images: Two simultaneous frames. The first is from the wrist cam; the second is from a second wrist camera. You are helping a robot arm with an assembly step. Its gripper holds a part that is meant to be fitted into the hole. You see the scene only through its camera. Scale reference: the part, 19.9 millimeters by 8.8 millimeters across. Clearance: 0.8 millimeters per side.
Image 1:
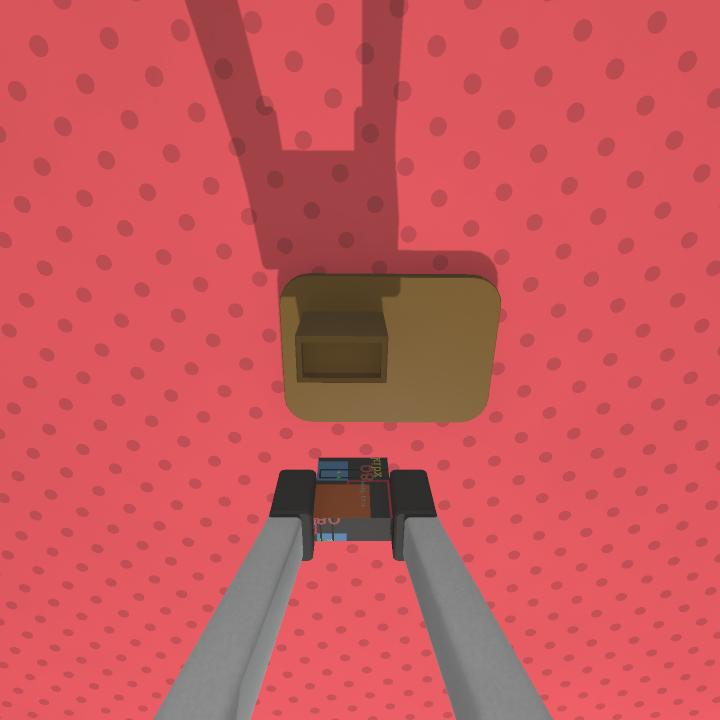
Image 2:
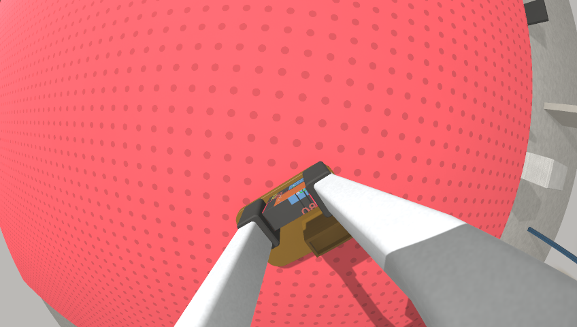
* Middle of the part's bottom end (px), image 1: [352, 468]
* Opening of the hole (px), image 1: [341, 360]
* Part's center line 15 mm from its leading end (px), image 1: [353, 508]
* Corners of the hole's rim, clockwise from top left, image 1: [301, 342], [381, 342], [380, 378], [302, 377]
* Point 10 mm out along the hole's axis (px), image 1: [340, 376]
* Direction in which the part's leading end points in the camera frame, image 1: [0.00, -0.49, 0.87]
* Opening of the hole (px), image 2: [331, 239]
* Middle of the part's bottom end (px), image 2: [292, 194]
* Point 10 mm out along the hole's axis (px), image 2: [334, 249]
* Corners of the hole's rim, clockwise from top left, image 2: [308, 242], [344, 222], [352, 235], [318, 254]
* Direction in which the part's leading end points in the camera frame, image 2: [0.06, -0.12, 0.99]
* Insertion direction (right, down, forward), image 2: [-0.01, -0.22, 0.97]
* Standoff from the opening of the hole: 1.8 mm
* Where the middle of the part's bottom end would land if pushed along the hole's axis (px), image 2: [292, 193]
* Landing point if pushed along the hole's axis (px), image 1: [352, 464]

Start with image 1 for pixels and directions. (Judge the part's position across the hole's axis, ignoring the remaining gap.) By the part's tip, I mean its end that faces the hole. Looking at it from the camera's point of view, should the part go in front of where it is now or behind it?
front

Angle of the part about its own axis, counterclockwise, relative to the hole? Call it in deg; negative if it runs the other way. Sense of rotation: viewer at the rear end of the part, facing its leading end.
0

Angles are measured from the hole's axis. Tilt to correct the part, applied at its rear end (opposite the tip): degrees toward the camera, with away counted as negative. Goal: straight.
7°

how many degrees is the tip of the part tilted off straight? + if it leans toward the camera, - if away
+7°
